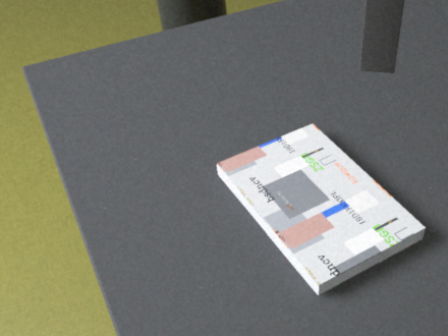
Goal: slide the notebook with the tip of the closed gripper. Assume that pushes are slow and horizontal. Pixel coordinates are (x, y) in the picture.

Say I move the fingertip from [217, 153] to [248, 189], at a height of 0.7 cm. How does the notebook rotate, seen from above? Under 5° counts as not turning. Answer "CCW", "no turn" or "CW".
CCW
